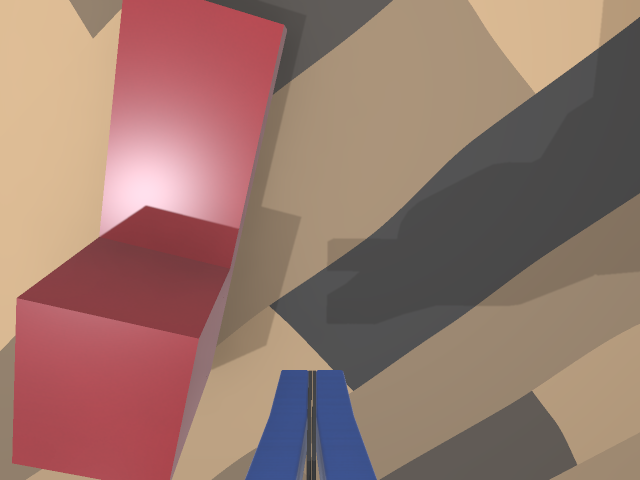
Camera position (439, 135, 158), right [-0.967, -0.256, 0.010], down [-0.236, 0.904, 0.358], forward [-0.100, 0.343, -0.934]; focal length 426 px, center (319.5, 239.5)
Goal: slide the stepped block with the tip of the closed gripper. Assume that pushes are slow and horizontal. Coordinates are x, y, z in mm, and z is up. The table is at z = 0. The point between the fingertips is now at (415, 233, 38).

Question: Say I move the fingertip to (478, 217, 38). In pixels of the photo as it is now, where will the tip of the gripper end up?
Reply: (133, 307)

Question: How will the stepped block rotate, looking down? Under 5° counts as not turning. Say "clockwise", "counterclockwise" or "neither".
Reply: neither
